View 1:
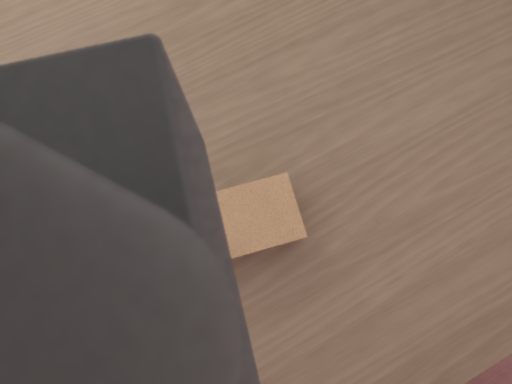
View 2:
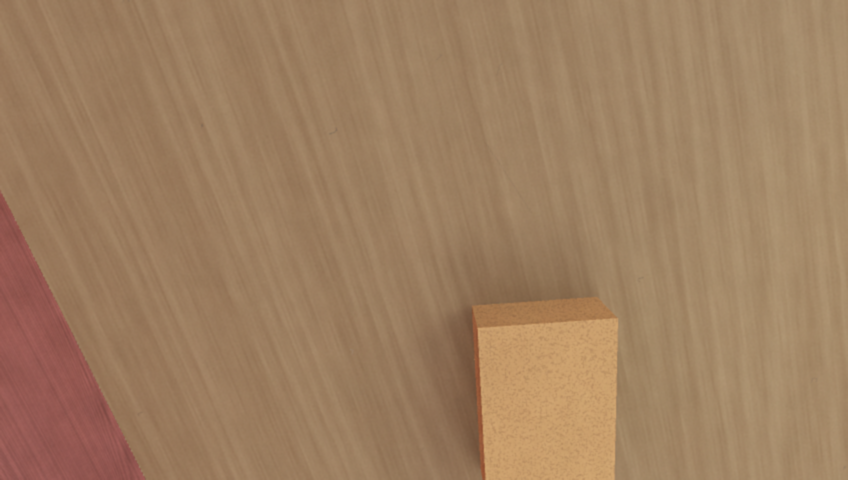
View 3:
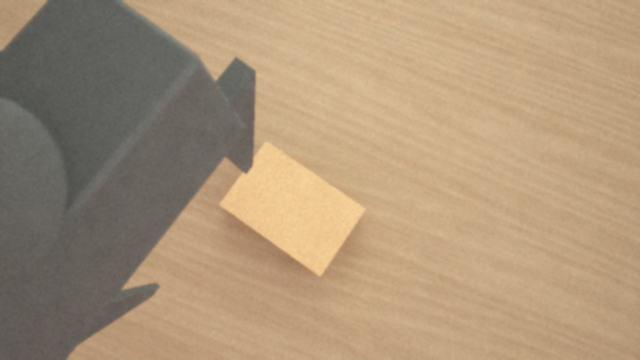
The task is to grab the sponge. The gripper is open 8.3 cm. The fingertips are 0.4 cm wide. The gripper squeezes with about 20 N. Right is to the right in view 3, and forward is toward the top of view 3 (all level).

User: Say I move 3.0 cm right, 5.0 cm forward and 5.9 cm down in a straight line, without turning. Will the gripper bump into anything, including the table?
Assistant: No.
